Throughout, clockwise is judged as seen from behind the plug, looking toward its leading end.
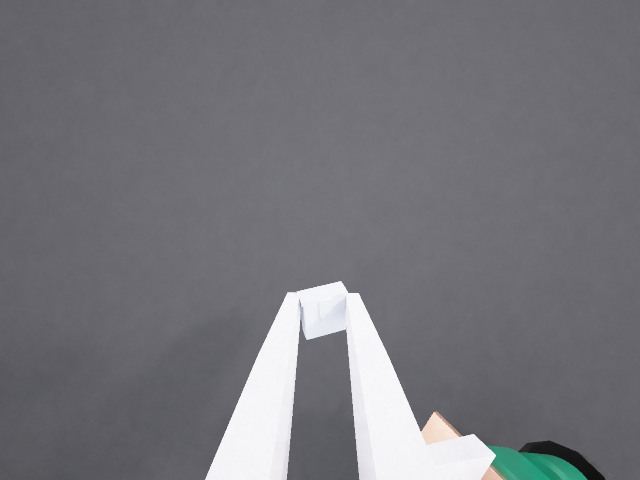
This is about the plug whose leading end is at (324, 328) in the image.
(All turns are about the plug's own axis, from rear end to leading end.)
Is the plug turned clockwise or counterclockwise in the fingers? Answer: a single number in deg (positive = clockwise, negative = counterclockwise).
-18
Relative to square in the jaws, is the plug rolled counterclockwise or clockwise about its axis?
counterclockwise
